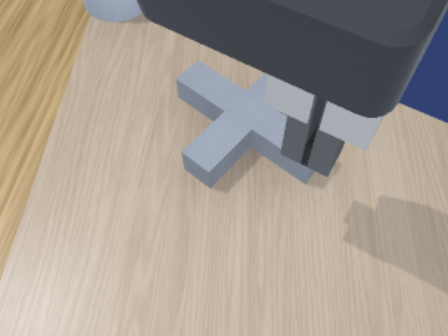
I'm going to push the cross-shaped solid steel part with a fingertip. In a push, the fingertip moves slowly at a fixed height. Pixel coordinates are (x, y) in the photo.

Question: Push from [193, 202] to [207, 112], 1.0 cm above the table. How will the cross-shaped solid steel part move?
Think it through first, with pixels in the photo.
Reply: In the photo, it goes mostly up.
The center of mass is at [248, 118].
The push's line passes left of the center of mass.
Pushing up, left of the center of mass, turns it clockwise.
Answer: It slides, and turns clockwise by about 30° (seen from above).
